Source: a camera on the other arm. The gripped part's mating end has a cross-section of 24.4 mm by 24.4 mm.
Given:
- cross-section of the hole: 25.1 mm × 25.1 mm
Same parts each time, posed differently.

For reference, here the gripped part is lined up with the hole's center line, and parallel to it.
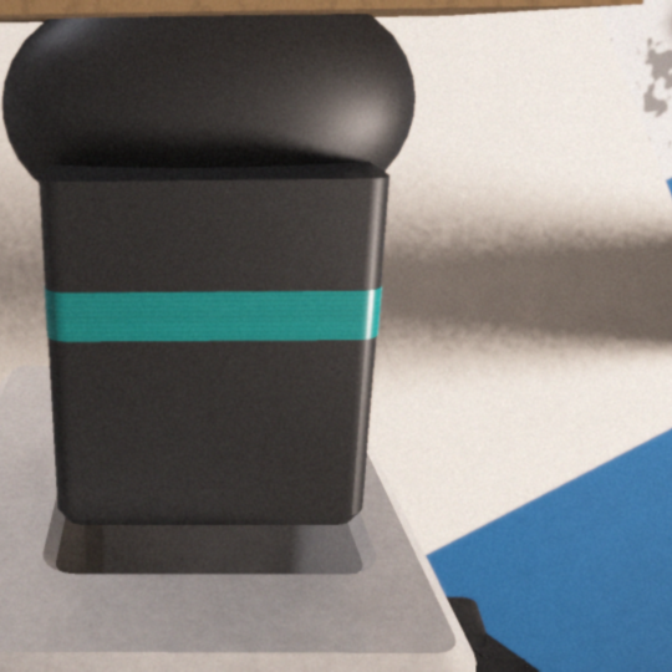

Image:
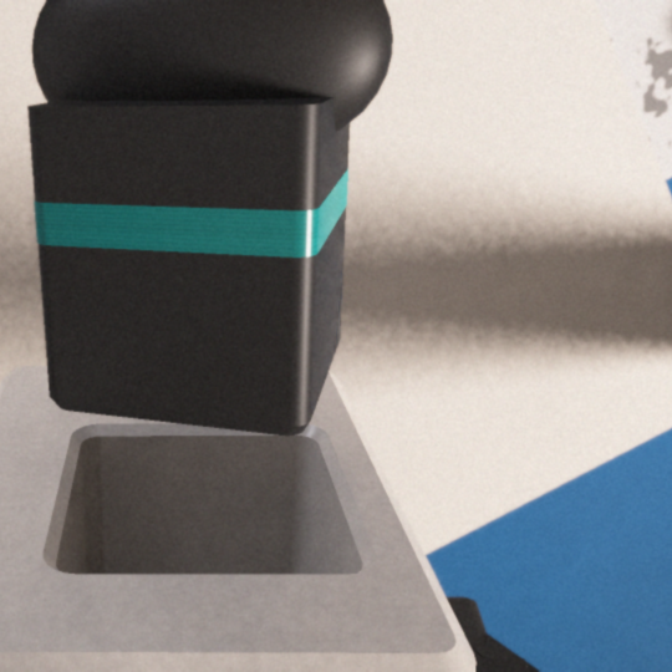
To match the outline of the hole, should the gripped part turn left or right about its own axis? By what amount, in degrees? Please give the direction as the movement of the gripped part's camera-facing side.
right, 17°

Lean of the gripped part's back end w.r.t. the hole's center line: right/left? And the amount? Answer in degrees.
left, 1°

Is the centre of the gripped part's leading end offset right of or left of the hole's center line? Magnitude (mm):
0 mm

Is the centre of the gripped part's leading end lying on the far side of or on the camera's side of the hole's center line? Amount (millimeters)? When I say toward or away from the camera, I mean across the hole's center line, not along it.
far side, 10 mm
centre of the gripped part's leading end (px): [204, 375]
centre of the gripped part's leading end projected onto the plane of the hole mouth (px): [204, 439]
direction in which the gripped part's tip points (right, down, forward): [0.03, 0.94, 0.33]
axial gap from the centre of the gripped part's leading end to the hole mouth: 7 mm

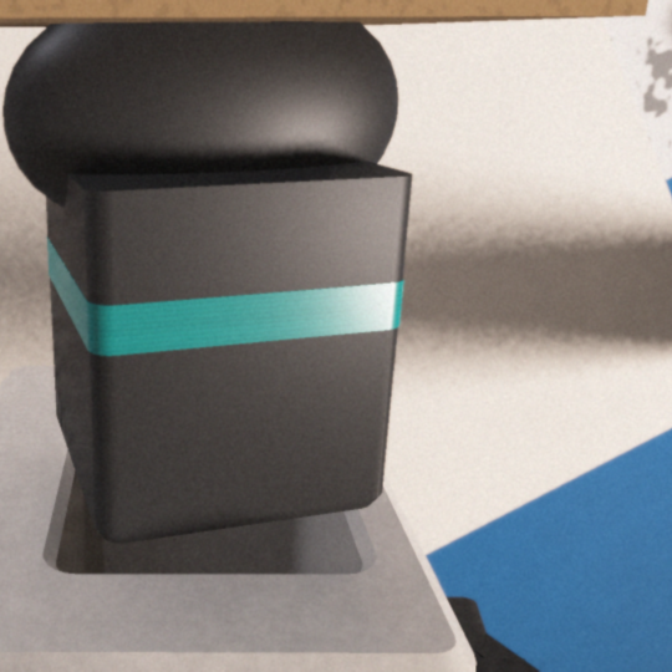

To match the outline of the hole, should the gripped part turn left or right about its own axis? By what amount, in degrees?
left, 15°

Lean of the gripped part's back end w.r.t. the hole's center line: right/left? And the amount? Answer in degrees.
0°

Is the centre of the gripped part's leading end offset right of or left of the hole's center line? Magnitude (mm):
0 mm

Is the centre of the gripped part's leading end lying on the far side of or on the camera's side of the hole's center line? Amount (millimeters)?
0 mm
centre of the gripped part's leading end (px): [203, 459]
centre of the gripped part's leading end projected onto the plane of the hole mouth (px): [203, 485]
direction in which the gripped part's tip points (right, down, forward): [0.01, 0.94, 0.33]
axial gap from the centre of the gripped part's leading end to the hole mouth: 3 mm

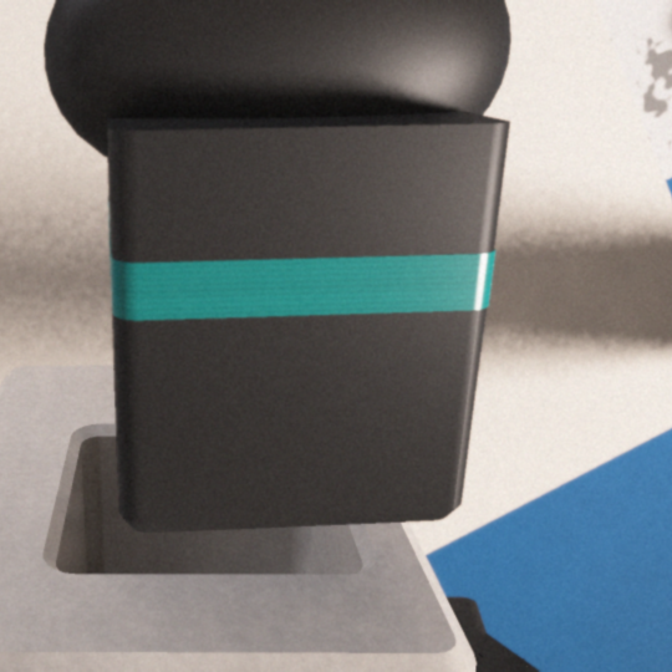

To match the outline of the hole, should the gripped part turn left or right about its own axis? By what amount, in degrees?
left, 4°

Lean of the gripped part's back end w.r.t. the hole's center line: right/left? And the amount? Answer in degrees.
0°

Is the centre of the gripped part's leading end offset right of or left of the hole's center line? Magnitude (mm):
right, 5 mm

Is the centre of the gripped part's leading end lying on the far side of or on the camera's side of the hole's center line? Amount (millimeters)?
camera's side, 6 mm
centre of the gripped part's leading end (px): [263, 450]
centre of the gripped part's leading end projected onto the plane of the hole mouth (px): [260, 526]
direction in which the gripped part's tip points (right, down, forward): [0.01, 0.94, 0.34]
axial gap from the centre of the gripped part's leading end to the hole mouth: 7 mm

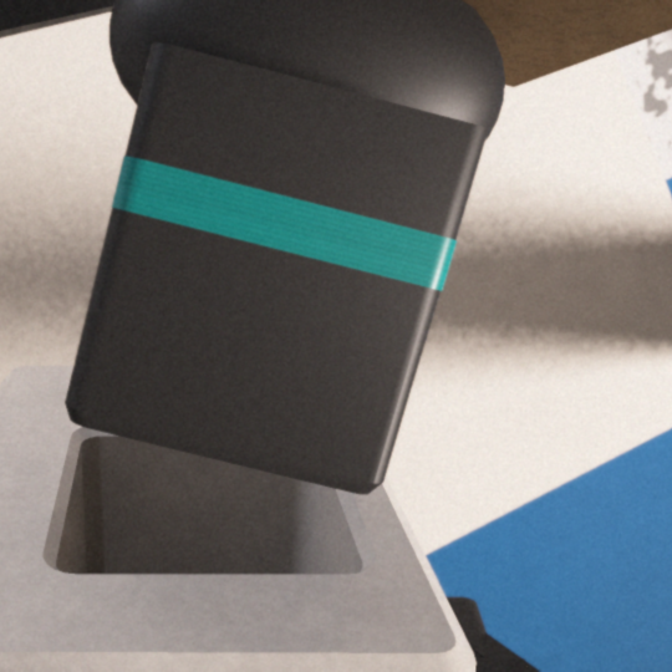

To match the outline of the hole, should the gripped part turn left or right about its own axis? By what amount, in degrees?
0°

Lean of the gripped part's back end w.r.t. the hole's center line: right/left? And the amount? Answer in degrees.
right, 14°

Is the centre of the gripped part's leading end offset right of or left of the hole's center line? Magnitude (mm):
right, 1 mm

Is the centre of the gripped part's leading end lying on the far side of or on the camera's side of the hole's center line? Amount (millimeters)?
camera's side, 3 mm
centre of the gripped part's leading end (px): [209, 423]
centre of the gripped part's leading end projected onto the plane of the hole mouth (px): [208, 505]
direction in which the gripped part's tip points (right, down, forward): [-0.24, 0.96, 0.13]
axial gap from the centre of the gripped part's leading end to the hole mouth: 8 mm

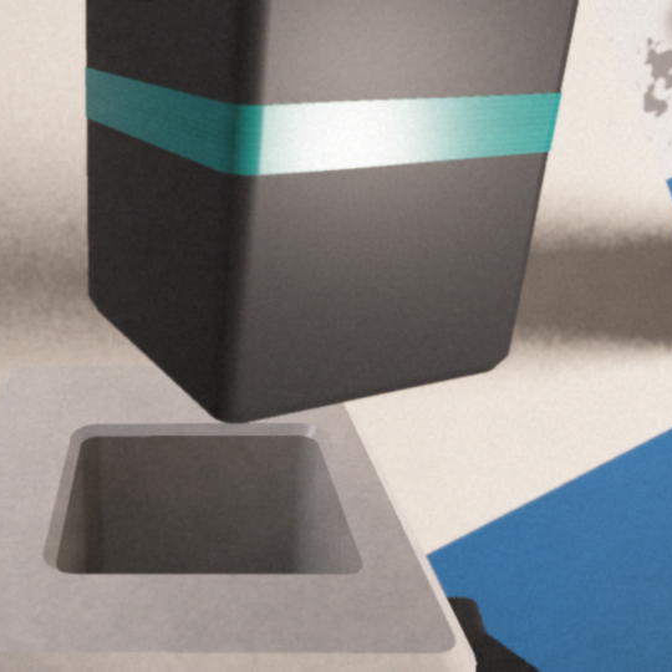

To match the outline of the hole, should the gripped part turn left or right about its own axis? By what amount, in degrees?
left, 25°

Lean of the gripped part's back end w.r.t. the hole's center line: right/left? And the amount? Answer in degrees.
right, 2°

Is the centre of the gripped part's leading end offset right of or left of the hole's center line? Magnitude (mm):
right, 6 mm

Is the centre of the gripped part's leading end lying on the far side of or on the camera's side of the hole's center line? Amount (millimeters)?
camera's side, 6 mm
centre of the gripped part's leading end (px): [281, 334]
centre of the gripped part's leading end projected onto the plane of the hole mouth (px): [273, 526]
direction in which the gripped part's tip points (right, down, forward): [-0.02, 0.92, 0.38]
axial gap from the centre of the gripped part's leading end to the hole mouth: 17 mm

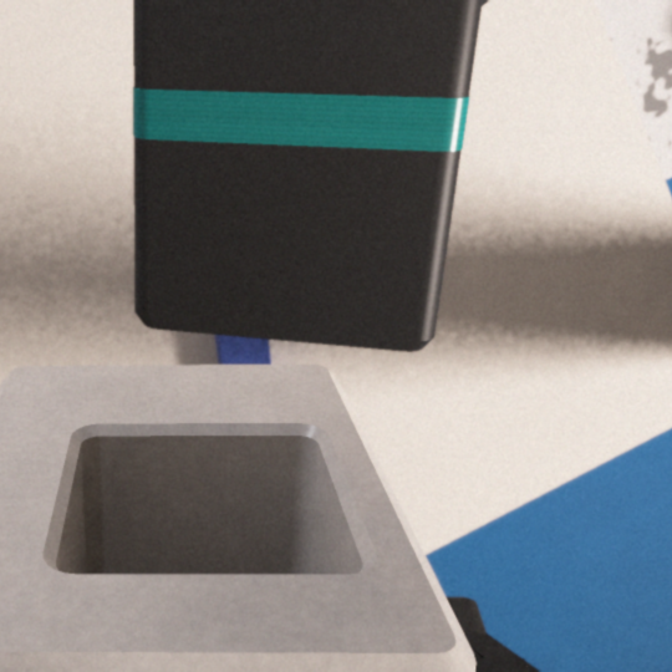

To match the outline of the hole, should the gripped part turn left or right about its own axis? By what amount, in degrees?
right, 12°

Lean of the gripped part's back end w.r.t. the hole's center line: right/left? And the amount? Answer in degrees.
right, 1°

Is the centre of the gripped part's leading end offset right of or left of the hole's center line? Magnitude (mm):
right, 7 mm

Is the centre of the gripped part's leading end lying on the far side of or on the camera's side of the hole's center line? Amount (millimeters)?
far side, 7 mm
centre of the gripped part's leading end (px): [288, 293]
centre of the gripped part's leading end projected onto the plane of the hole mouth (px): [281, 454]
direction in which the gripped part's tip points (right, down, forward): [0.00, 0.92, 0.38]
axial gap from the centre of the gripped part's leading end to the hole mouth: 17 mm

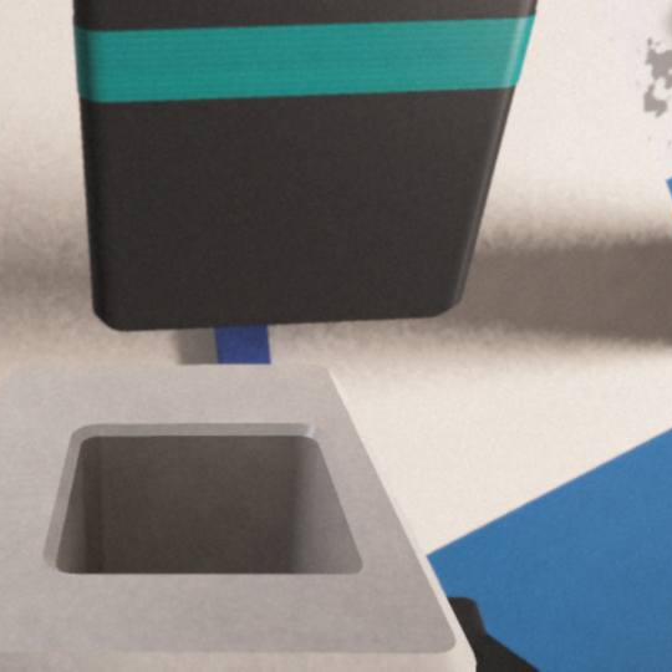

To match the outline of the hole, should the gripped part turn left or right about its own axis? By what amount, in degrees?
left, 4°

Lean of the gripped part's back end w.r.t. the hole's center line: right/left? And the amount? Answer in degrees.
right, 2°

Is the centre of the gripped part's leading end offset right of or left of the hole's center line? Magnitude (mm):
right, 4 mm

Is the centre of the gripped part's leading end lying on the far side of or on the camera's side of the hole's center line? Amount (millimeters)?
camera's side, 6 mm
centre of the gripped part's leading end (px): [251, 234]
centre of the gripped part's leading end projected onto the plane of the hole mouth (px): [243, 522]
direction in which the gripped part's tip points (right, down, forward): [0.01, 0.80, 0.61]
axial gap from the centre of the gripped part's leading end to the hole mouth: 25 mm
